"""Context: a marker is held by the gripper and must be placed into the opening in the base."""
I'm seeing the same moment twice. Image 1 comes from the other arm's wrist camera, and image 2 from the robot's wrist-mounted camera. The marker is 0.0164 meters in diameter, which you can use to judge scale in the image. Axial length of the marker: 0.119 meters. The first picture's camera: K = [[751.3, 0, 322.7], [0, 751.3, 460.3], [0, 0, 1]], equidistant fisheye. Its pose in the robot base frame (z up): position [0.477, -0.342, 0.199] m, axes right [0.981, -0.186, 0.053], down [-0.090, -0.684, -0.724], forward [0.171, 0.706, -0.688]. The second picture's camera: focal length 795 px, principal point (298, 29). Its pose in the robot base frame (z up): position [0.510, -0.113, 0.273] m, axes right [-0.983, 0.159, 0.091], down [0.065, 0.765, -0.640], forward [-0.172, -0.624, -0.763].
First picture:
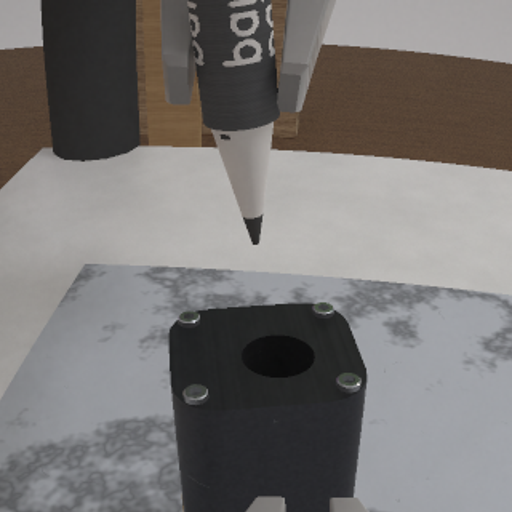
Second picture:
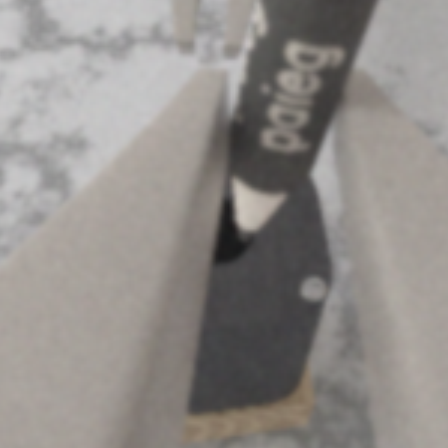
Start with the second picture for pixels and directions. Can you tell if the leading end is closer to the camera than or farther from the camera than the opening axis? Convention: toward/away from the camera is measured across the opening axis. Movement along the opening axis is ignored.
Closer

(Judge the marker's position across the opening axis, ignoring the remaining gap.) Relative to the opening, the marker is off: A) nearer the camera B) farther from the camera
A

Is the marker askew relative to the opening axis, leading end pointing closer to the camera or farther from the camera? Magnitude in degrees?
2 deg closer

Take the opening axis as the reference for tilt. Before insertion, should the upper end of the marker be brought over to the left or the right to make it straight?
left

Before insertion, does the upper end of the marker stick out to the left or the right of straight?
right
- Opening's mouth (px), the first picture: (278, 355)
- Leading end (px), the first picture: (255, 243)
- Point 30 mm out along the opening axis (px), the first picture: (280, 243)
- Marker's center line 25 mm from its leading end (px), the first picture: (244, 145)
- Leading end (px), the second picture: (244, 237)
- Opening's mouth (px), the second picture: (218, 230)
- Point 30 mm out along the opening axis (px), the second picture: (220, 166)
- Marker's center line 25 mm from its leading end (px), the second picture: (263, 174)
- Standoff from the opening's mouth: 23.4 mm
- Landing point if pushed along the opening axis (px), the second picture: (240, 282)
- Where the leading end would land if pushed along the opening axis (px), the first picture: (255, 325)

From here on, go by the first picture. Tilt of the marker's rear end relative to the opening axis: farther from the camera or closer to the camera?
Closer

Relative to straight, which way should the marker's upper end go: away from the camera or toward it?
Its upper end should go away from the camera.
